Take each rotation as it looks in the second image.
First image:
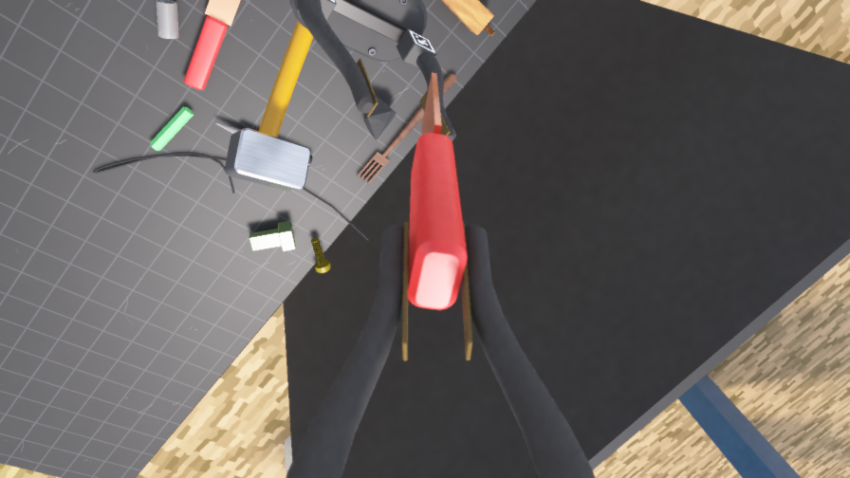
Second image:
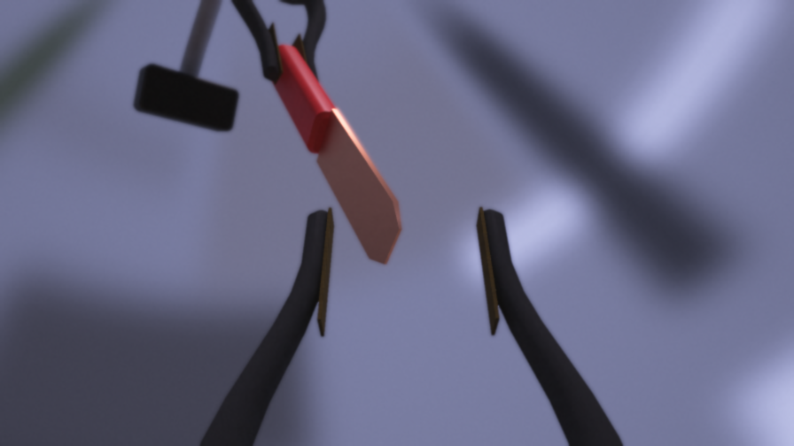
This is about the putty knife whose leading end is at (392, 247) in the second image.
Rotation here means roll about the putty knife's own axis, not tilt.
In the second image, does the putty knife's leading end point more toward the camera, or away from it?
toward
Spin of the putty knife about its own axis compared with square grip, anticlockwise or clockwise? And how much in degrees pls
10 degrees anticlockwise
